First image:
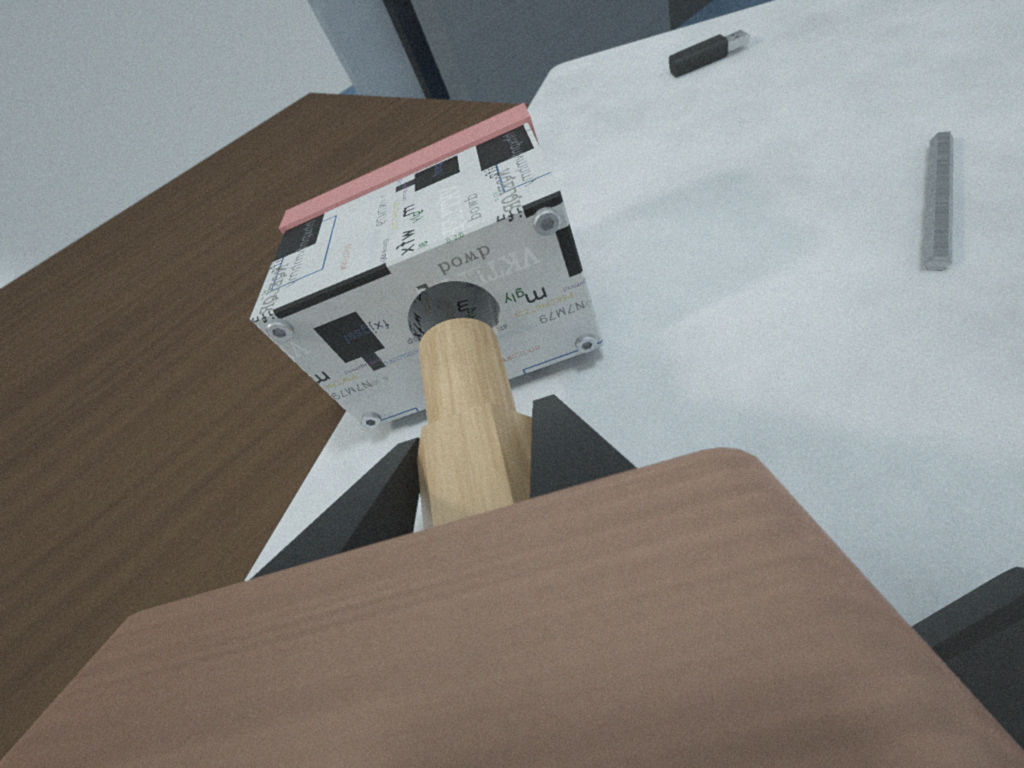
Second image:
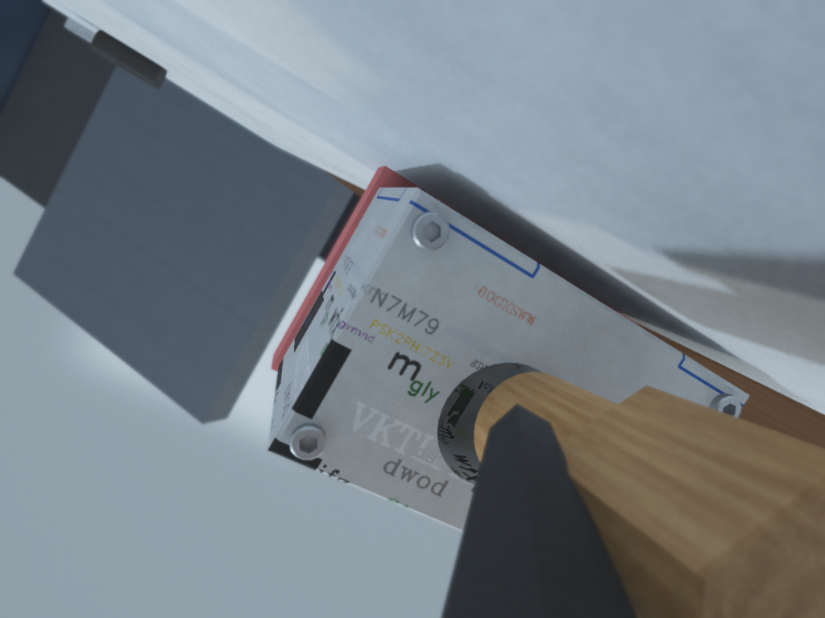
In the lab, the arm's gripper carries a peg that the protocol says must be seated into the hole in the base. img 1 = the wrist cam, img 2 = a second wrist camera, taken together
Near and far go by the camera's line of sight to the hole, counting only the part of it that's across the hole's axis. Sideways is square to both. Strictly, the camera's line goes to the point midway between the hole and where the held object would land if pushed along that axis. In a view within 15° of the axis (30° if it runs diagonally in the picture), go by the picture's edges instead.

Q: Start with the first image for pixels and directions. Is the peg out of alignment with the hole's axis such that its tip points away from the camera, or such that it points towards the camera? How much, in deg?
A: towards, 5.9°
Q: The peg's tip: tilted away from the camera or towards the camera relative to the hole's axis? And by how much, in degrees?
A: towards, 5.9°
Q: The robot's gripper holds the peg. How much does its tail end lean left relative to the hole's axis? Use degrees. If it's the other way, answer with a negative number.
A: -4.5
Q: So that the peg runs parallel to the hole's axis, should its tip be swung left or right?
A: right
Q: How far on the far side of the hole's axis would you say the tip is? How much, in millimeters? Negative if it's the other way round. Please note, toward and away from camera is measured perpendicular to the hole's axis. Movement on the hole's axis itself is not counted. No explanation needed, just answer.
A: 3.3
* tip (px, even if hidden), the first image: (457, 341)
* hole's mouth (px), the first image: (455, 320)
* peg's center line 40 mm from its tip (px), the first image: (482, 465)
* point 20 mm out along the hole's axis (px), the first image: (459, 368)
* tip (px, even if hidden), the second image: (525, 427)
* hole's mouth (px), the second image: (502, 426)
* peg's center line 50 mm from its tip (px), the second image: (744, 583)
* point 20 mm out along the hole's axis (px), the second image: (546, 478)
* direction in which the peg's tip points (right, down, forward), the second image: [-0.23, -0.09, 0.97]
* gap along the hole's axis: 5.6 mm
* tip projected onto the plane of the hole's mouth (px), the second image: (514, 415)
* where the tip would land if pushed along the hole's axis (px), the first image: (456, 329)
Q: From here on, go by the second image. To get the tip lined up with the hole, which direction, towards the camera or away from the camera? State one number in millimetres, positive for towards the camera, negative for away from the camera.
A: 0.0
